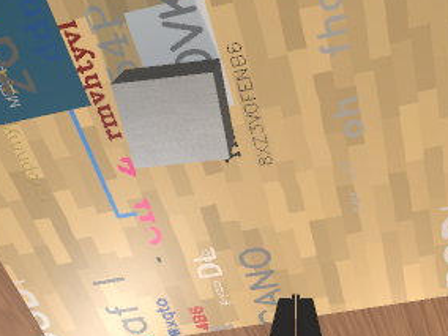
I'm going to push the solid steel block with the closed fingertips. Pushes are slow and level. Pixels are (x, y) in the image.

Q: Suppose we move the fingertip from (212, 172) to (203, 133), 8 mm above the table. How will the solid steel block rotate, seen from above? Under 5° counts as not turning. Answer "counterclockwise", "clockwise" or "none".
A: counterclockwise

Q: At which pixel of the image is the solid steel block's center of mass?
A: (176, 113)
